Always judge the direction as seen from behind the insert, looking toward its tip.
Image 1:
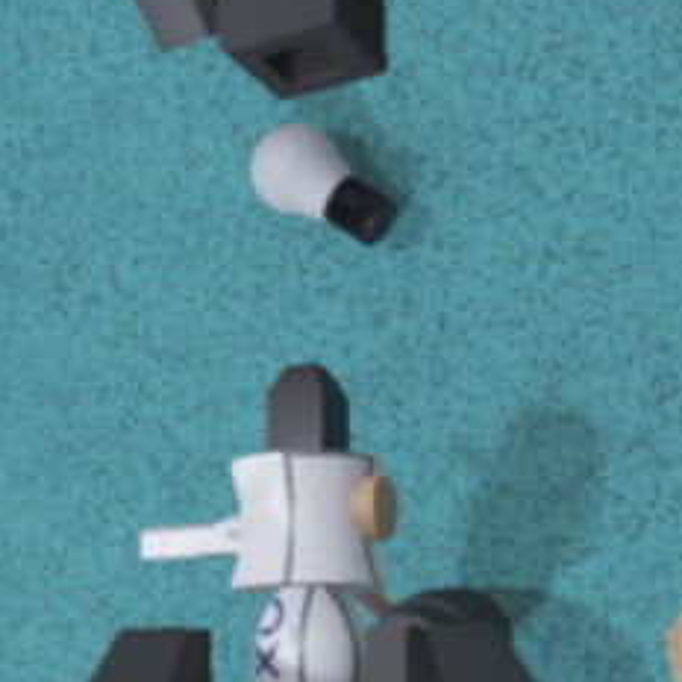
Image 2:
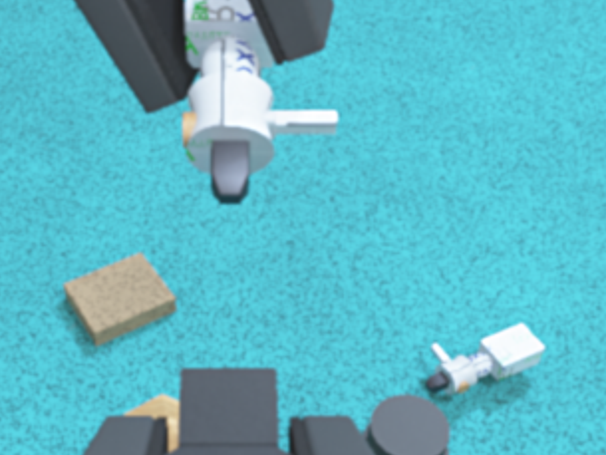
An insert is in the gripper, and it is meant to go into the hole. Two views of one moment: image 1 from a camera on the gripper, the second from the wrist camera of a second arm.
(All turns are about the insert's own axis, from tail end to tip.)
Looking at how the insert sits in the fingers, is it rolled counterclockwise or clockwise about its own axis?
counterclockwise
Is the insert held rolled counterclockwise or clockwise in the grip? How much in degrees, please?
counterclockwise, 27°
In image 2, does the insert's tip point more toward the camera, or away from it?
toward
